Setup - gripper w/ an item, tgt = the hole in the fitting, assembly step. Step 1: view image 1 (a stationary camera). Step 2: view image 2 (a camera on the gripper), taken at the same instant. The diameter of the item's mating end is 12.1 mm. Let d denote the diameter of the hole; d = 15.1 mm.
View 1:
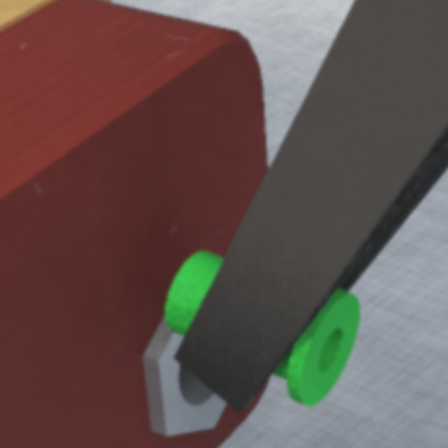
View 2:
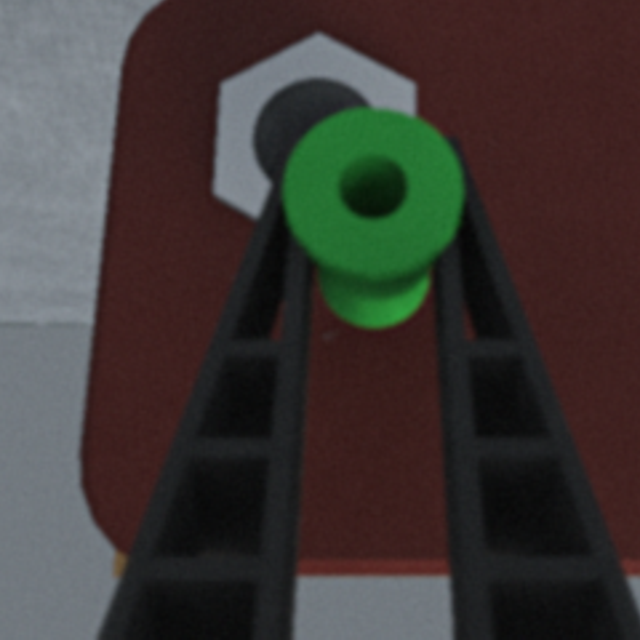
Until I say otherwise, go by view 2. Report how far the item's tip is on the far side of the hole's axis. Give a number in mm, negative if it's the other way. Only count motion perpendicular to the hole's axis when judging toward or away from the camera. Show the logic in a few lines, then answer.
View 2: tip at [373, 271], hole at [316, 137]
View 1: tip at [190, 291], hole at [207, 356]
Let g be the gap along the axis, d the offset away from view 2's camera, and s the offset to the right in view 2
s ≈ 4.8 mm
In view 2 it looks -15.2 mm out along the axis: 0.33 g + 0.94 d - 0.05 s = -15.2
In view 1 it looks -4.9 mm out along the axis: 0.88 g + 0.35 d - 0.32 s = -4.9
Solving: g = 2.9 mm, d = -16.9 mm
Answer: -16.9

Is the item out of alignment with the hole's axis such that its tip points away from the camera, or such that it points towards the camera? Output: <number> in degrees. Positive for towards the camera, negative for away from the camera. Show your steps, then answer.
If it were straight, the item would be seen about 12° from end-on
It's seen about 20° from end-on
Its back end leans 20 - 12 = 8° away from the camera, so its tip points towards the camera
Answer: 8

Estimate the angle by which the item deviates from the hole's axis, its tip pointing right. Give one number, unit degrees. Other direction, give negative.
-1

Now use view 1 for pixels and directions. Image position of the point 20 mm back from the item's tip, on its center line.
[315, 344]

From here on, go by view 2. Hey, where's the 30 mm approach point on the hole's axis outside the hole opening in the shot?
[300, 30]

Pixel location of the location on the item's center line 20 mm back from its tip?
[373, 196]

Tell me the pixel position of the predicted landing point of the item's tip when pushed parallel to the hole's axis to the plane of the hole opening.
[373, 276]

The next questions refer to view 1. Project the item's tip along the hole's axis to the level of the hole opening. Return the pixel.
[172, 286]

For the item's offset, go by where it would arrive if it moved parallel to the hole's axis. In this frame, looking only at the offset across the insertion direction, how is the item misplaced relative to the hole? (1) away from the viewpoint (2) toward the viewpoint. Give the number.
2

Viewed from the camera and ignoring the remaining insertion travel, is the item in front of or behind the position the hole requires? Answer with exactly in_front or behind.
in_front
